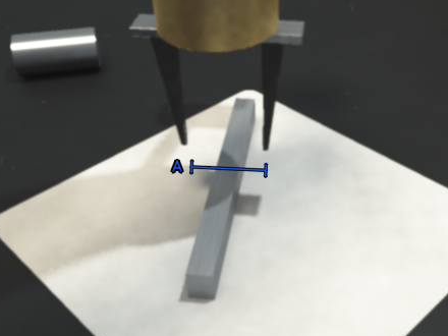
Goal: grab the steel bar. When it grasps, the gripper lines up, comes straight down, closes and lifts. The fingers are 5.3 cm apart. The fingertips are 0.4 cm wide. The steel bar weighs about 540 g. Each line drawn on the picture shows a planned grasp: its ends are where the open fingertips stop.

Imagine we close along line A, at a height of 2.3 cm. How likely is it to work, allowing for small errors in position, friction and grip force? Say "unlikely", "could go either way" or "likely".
unlikely
